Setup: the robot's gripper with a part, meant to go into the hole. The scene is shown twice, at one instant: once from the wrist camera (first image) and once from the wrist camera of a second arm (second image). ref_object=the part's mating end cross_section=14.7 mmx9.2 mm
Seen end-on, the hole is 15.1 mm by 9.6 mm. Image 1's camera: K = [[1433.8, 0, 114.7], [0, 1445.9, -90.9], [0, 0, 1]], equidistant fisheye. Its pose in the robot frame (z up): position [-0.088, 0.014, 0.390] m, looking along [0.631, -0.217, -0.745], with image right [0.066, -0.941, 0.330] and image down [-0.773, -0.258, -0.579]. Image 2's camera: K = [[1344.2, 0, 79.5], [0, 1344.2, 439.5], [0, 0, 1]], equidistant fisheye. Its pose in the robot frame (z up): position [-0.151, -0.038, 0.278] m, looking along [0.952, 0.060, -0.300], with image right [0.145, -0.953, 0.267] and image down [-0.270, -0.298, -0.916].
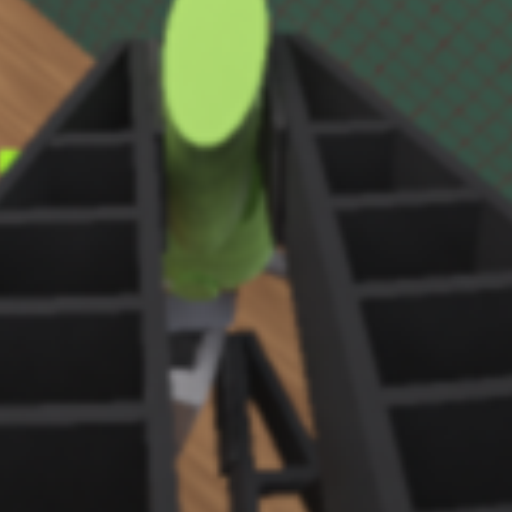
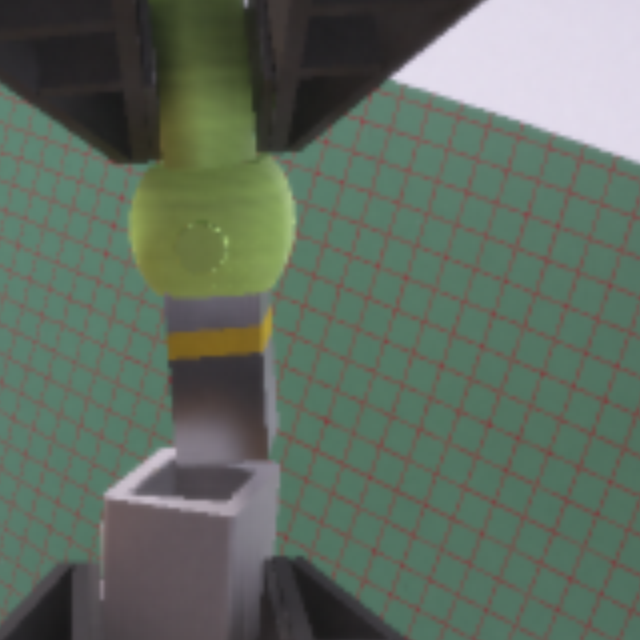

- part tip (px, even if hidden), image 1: (201, 283)
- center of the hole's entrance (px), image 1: (171, 319)
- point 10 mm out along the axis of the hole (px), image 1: (182, 287)
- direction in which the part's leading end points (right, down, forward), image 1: [0.03, 0.63, 0.77]
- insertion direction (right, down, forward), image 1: [-0.09, 0.62, 0.78]
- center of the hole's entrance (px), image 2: (196, 479)
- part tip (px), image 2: (230, 448)
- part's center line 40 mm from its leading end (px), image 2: (202, 65)
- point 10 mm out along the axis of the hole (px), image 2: (201, 385)
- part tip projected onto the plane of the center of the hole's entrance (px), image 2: (229, 469)
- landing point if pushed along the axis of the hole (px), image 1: (198, 291)
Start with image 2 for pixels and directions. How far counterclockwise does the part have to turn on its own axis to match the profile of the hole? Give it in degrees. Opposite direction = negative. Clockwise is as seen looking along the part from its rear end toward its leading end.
-9
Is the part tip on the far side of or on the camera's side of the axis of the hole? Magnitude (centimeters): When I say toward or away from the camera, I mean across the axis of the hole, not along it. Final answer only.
far side, 0.41 cm
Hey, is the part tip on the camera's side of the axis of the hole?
no
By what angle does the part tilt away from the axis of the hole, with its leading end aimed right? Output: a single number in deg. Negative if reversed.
7
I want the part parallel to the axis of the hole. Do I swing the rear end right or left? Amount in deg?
right, 7 degrees
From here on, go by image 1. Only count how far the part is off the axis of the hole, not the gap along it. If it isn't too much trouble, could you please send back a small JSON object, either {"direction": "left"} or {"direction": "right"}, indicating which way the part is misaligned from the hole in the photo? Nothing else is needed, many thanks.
{"direction": "right"}
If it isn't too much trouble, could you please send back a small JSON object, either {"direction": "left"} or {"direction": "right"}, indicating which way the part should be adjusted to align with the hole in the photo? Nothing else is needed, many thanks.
{"direction": "left"}
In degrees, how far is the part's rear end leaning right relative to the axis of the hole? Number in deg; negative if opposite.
-7
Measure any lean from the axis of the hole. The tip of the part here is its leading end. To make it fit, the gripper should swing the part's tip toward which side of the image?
Left
